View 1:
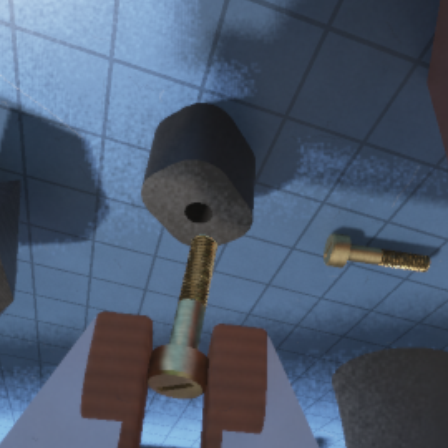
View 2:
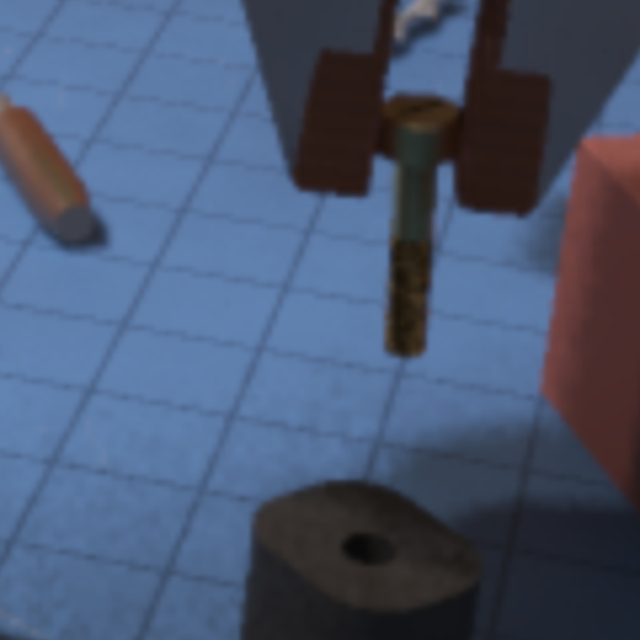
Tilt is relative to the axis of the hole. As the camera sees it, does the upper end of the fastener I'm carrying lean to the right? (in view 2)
No
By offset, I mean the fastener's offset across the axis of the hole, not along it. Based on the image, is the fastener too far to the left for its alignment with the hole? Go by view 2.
No
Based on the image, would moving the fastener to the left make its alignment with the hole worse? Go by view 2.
No
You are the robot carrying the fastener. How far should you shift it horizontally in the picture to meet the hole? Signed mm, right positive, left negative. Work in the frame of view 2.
-1.1 mm
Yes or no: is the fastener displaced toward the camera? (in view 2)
No
